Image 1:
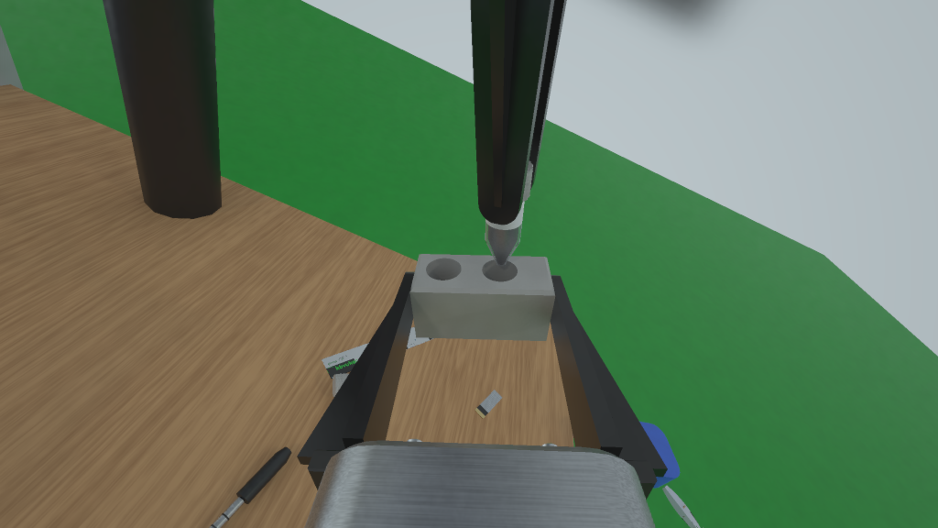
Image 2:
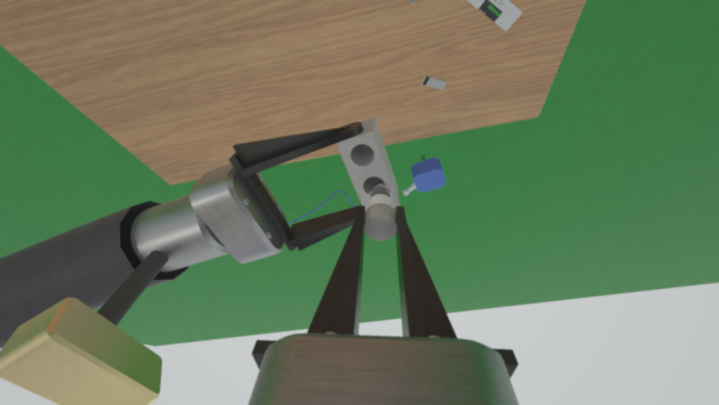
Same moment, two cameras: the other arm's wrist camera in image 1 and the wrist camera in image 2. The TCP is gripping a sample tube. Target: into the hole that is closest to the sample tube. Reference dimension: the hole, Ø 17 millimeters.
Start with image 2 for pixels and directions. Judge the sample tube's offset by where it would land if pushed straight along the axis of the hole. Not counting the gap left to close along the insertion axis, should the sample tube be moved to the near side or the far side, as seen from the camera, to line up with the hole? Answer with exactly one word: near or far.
far

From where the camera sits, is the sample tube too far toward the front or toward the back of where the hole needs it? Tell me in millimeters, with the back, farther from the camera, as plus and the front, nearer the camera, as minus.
-0.8 mm

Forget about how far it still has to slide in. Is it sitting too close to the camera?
Yes

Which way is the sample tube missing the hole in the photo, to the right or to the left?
It's missing it to the right.

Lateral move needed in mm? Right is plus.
-4.6 mm
